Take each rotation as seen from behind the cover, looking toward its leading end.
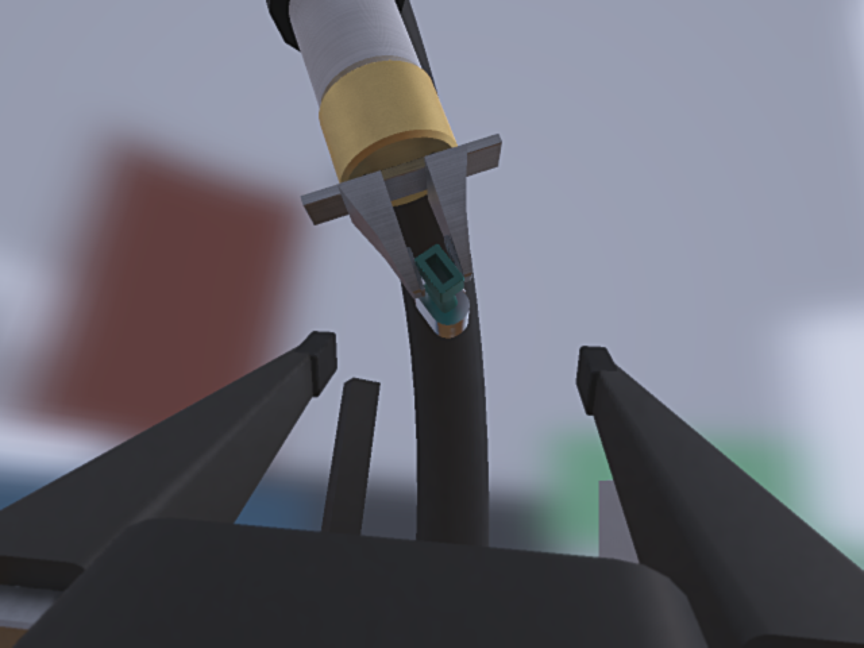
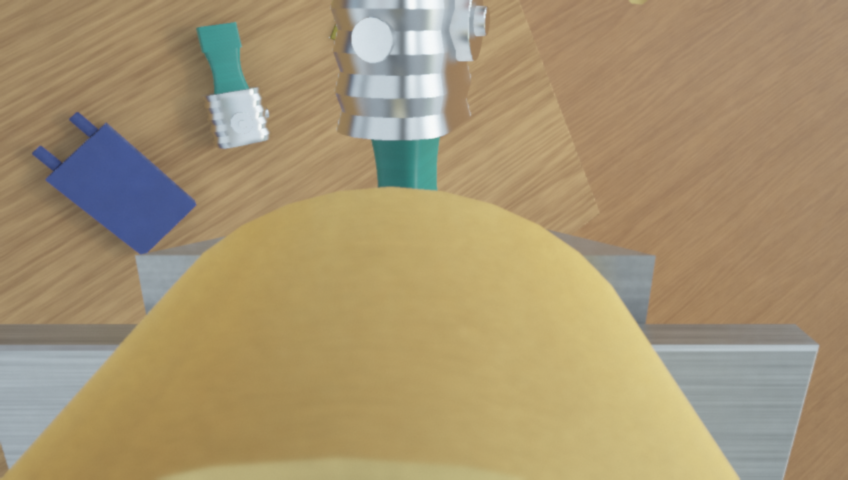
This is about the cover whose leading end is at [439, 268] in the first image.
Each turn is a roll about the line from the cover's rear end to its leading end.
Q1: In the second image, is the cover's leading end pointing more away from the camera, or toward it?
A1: away

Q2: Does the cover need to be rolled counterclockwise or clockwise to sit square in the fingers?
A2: counterclockwise

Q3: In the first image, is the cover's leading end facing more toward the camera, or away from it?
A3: toward
